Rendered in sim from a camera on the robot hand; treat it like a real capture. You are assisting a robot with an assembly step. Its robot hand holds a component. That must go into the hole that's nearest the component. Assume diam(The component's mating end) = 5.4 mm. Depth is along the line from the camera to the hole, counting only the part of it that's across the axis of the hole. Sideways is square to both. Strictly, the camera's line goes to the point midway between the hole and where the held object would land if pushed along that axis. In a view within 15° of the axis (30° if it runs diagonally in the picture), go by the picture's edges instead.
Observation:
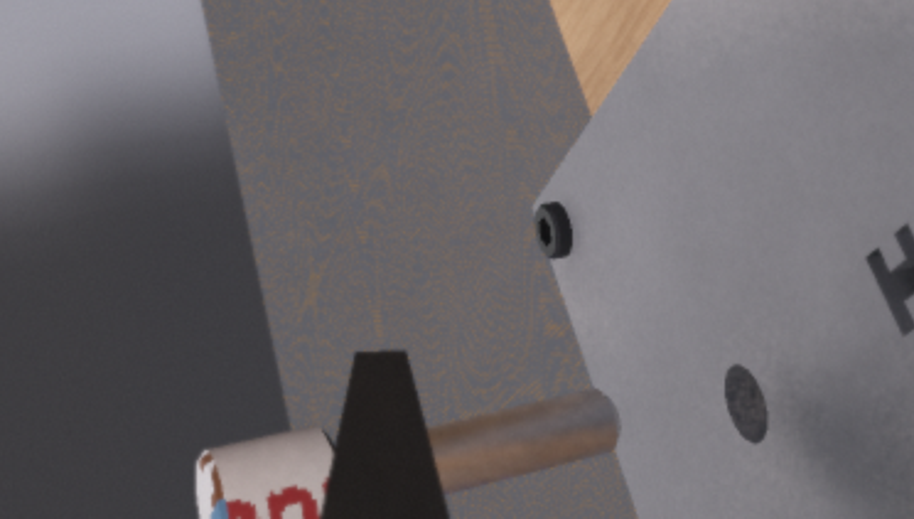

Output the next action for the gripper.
Move the component 1.2 mm toward the bottom of the picture and 3.6 mm nearer to the camera. Then push it straight in.

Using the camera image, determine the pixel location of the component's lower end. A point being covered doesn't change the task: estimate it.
(610, 417)

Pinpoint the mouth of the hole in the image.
(745, 403)

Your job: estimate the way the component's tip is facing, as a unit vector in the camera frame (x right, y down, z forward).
[0.93, -0.10, 0.34]

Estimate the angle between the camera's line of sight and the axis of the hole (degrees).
61 degrees

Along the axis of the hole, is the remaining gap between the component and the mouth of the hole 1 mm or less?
No

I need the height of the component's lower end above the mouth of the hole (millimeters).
11.0 mm

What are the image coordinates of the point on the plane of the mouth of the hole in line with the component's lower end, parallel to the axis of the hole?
(721, 393)
